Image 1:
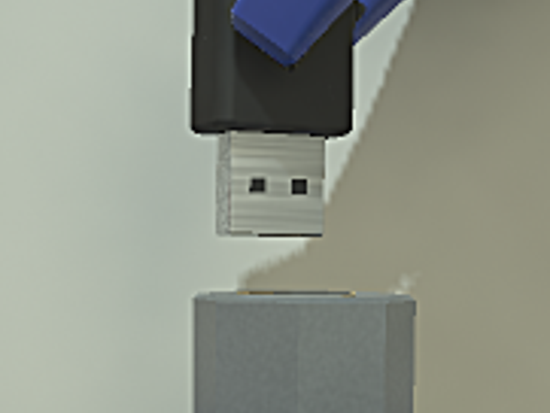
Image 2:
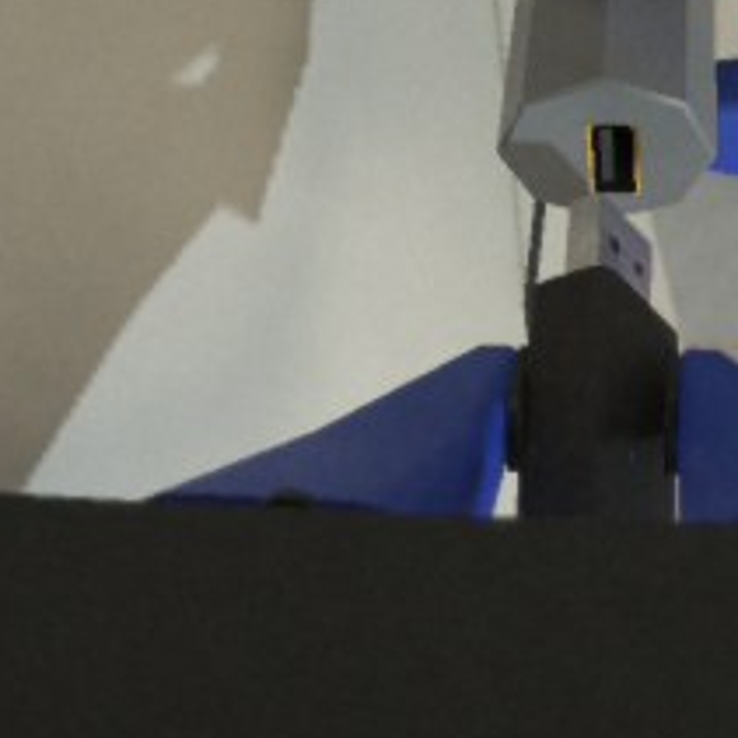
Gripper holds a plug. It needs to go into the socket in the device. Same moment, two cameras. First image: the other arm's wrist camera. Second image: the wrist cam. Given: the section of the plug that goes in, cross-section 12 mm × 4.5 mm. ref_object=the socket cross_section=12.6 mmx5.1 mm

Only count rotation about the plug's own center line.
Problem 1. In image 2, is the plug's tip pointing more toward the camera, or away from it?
Away
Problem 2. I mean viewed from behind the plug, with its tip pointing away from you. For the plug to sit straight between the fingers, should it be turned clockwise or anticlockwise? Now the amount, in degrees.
Clockwise, 29°
